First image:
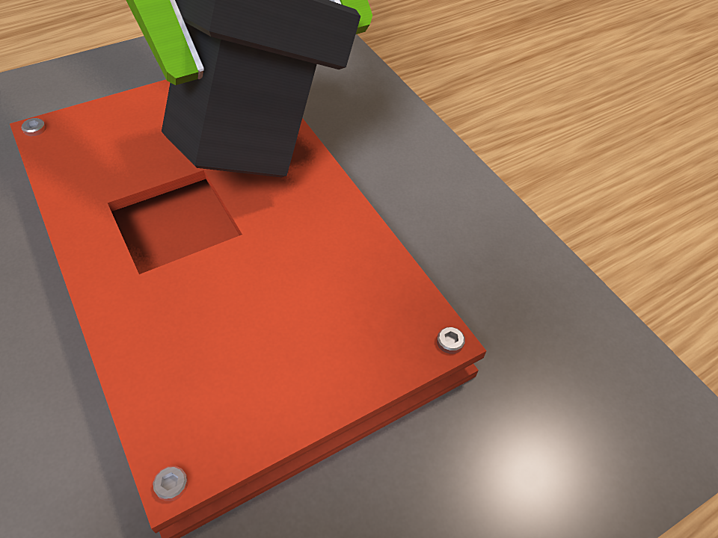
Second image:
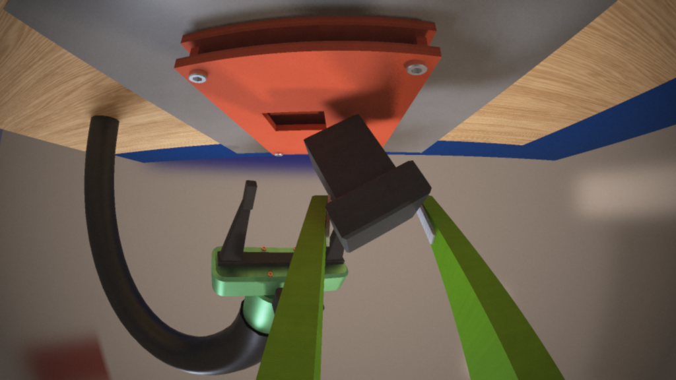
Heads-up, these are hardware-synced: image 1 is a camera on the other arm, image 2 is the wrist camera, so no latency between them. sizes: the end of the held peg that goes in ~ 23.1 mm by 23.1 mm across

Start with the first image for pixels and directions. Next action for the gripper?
Swing the held peg's tail end 24 degrees to the left and 23 degrees nearer to the camera, pivoting on its leading end. Shift the held peg 0.0148 m to the left and 0.0072 m nearer to the camera. Then push it straight in.

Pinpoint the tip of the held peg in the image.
(222, 156)

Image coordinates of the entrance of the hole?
(173, 218)

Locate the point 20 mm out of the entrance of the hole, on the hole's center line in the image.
(154, 156)

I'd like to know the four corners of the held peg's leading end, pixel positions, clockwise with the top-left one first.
(165, 136), (244, 147), (281, 177), (196, 167)

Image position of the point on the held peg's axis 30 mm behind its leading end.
(251, 29)

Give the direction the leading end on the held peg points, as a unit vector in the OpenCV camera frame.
[-0.30, 0.88, 0.37]

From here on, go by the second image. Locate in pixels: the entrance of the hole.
(297, 122)

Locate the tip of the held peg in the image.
(333, 140)

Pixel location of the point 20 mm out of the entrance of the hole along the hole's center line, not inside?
(295, 167)

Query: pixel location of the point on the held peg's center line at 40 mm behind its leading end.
(384, 224)

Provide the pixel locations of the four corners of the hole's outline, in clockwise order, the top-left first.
(261, 113), (324, 111), (327, 130), (275, 131)

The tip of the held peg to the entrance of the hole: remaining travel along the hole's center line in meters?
0.0099 m

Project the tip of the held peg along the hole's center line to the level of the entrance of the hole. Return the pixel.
(333, 118)

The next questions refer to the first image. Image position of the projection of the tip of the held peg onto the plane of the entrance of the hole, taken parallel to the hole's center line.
(228, 185)

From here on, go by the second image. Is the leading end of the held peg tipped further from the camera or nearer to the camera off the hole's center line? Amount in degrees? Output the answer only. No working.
further, 21 degrees

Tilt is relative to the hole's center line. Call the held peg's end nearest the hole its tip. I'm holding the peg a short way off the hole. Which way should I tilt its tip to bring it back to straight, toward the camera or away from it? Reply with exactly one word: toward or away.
toward
